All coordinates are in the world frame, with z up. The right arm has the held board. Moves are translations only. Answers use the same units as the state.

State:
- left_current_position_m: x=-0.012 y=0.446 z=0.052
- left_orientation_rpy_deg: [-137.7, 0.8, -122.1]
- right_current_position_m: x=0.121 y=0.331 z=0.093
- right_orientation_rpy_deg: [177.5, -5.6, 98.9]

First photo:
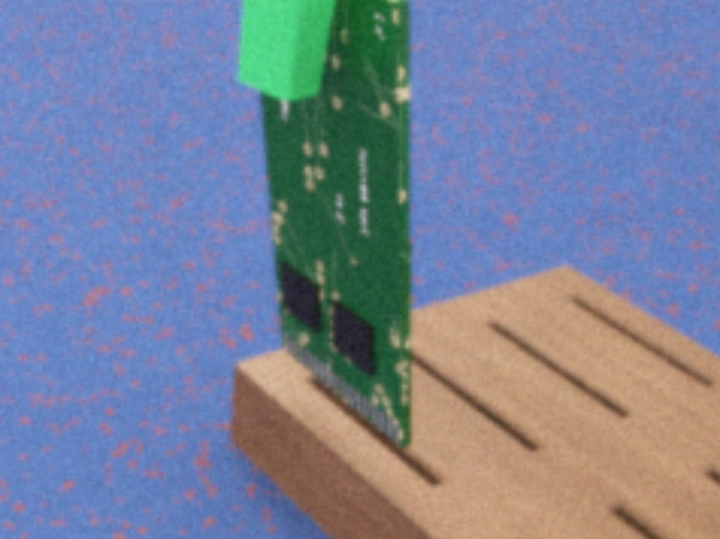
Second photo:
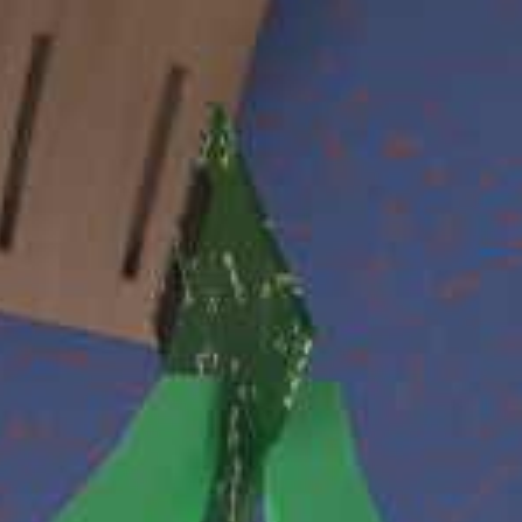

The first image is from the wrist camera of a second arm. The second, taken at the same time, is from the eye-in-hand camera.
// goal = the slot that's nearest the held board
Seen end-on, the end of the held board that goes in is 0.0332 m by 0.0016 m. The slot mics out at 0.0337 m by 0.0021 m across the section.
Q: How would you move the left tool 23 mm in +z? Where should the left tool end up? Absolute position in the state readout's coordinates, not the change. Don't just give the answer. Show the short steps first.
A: Now at x=-0.012 y=0.446 z=0.052
Move by x=0.000 y=0.000 z=0.023
x: -0.012 + 0.000 = -0.012
y: 0.446 + 0.000 = 0.446
z: 0.052 + 0.023 = 0.075
Answer: x=-0.012 y=0.446 z=0.075
